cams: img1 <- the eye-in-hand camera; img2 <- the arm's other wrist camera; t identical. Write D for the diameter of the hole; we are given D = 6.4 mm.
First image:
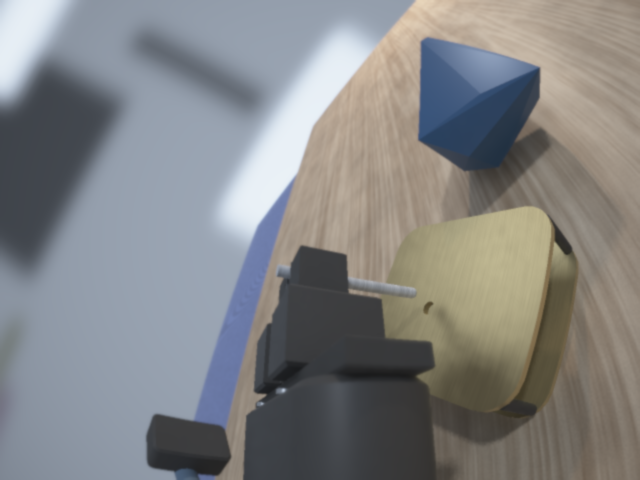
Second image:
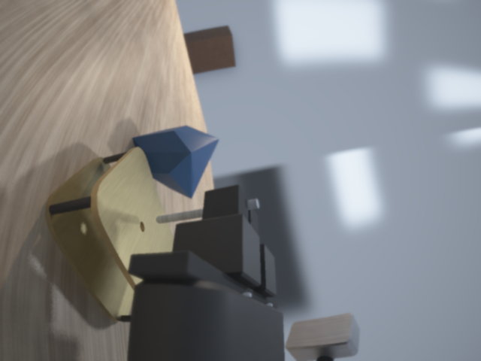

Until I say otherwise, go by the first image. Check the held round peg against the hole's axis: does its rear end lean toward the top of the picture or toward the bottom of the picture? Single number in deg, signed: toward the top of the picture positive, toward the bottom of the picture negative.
-17
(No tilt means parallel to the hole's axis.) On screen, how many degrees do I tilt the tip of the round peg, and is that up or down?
17°, down
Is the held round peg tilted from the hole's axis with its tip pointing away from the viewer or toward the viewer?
toward
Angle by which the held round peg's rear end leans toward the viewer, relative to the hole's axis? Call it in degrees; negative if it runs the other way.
-3
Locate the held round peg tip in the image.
(415, 293)
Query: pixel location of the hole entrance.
(428, 307)
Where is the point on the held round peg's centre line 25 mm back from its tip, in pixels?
(365, 285)
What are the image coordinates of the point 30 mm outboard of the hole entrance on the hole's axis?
(379, 281)
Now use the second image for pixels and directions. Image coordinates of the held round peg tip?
(156, 220)
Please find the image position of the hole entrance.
(142, 226)
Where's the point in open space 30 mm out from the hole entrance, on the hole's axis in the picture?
(190, 218)
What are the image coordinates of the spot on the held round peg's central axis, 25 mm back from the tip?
(193, 214)
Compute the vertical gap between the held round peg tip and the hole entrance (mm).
9.1 mm
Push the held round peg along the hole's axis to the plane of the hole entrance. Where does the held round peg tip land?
(143, 222)
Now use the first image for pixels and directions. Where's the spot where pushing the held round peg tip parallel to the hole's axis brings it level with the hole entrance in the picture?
(429, 301)
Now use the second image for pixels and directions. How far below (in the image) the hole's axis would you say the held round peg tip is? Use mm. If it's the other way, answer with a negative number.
-2.5
